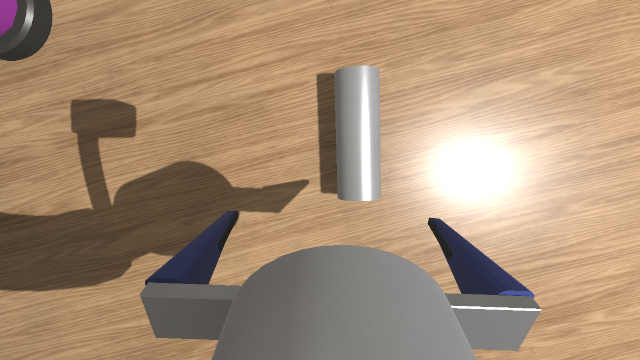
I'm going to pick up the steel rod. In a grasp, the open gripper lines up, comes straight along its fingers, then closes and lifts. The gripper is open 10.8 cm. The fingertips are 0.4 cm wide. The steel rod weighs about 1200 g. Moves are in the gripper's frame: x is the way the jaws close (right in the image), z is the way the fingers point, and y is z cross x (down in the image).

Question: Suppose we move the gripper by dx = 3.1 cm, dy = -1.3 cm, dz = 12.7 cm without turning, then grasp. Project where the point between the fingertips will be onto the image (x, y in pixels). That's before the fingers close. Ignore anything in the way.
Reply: (362, 132)

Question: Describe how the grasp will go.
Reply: It's held firmly, and lifts cleanly.

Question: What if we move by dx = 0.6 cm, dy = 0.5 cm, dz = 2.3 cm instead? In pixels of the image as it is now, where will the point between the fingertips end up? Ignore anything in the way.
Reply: (340, 203)

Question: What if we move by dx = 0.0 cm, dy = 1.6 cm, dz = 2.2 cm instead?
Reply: (331, 218)
